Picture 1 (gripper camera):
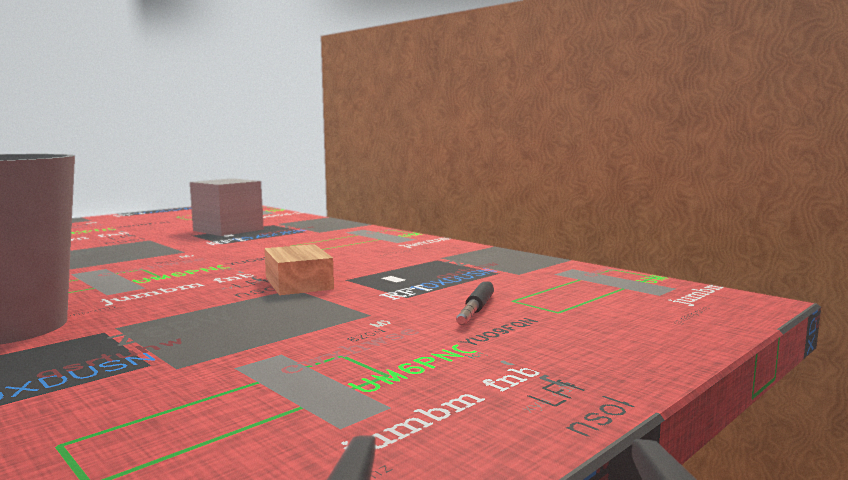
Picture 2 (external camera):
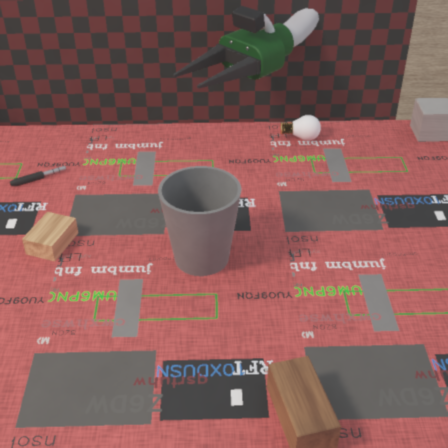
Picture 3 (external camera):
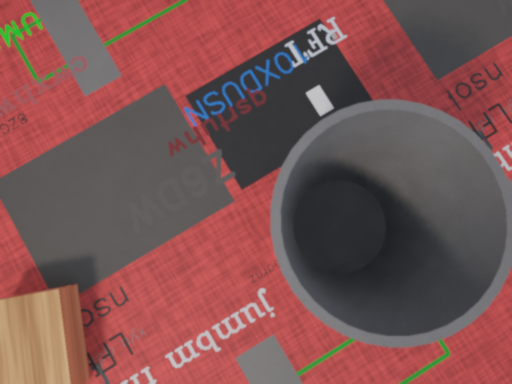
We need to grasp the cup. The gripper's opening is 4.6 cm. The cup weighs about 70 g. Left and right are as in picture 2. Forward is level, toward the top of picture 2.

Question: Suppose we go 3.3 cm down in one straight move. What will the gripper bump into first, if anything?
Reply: The table
